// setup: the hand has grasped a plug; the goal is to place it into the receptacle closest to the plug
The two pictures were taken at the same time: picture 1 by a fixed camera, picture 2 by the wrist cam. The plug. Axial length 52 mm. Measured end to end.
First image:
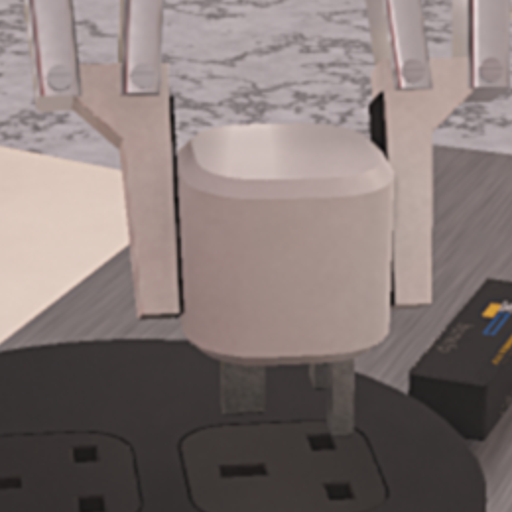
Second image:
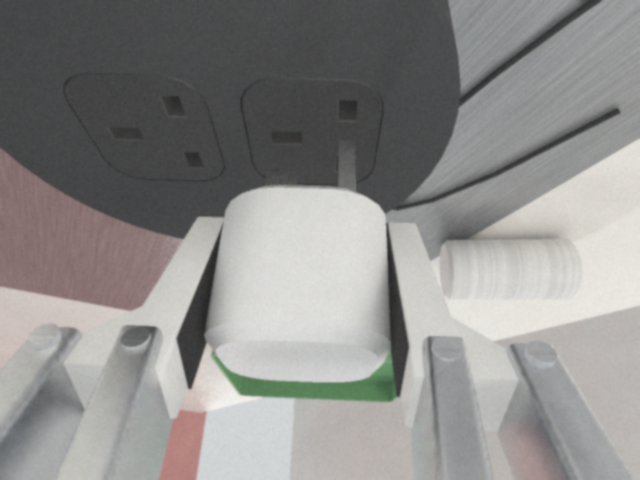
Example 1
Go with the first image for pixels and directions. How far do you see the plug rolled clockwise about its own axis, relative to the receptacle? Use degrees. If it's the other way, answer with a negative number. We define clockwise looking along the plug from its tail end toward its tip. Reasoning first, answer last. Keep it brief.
Across its tip, its midline runs from (221, 411) to (340, 406)
Matched to the receptacle, that would run from (221, 411) to (340, 406)
So it's rolled about 0°
Answer: 0
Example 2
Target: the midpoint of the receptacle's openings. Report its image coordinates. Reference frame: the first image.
(281, 468)
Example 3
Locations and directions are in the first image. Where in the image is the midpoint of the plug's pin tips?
(281, 408)
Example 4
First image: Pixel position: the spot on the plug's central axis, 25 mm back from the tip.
(283, 287)
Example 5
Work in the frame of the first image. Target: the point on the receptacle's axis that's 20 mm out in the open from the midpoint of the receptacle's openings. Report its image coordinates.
(282, 373)
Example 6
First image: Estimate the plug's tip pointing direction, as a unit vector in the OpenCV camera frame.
[-0.03, 0.92, 0.40]
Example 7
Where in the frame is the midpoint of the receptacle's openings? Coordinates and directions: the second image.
(312, 139)
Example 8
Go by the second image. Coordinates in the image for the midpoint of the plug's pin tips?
(310, 174)
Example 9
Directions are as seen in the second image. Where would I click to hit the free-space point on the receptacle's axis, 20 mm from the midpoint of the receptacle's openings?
(309, 196)
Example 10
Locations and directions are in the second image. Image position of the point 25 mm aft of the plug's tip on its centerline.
(305, 254)
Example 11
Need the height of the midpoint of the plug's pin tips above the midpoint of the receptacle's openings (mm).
12.6 mm
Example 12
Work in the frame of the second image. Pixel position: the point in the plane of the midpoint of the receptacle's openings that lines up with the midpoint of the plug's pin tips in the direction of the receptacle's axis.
(312, 139)
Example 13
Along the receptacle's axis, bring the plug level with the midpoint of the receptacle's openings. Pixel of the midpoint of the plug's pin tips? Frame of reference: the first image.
(280, 468)
